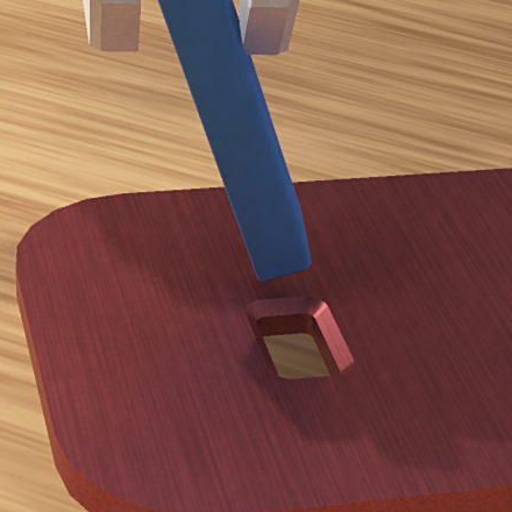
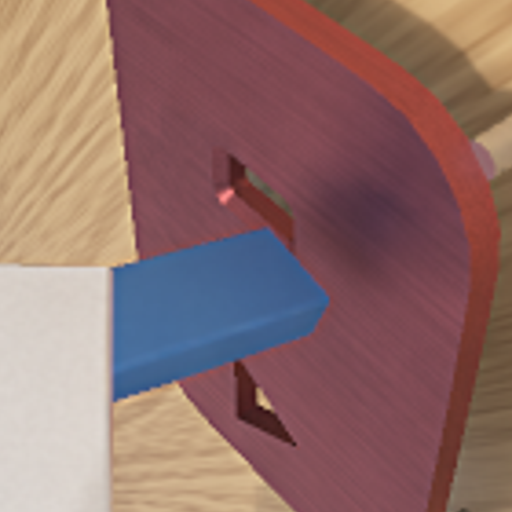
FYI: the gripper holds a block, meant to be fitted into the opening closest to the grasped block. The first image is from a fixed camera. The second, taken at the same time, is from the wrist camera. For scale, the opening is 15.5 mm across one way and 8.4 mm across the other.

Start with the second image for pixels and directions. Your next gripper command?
Tilt the block's rear end 11.7° down in the image and 16.6° away from the camera, pivoting on its tip. Roll it 8.9° counterclockwise, as seen from its rear end. Move the block 12 mm up in the image and 8 mm away from the camera. Then slide it straight in.
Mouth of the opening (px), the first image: [298, 336]
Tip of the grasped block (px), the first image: [281, 249]
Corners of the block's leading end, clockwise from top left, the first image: [257, 229], [296, 217], [306, 269], [265, 281]
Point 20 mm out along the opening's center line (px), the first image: [311, 207]
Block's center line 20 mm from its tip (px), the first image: [241, 131]
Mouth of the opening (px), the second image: [252, 201]
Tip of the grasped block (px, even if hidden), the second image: [292, 279]
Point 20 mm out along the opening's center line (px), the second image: [139, 266]
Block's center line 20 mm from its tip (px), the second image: [179, 313]
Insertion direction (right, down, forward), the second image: [0.81, -0.47, 0.36]
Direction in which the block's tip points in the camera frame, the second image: [0.78, -0.21, 0.60]
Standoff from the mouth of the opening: 5 mm
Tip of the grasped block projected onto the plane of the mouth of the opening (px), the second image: [318, 262]
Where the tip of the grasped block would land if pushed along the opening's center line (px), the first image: [279, 277]
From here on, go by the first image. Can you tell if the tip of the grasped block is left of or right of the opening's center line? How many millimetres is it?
3 mm left
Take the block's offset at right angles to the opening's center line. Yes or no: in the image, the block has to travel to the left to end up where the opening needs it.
No
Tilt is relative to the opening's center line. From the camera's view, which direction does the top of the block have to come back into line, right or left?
Right
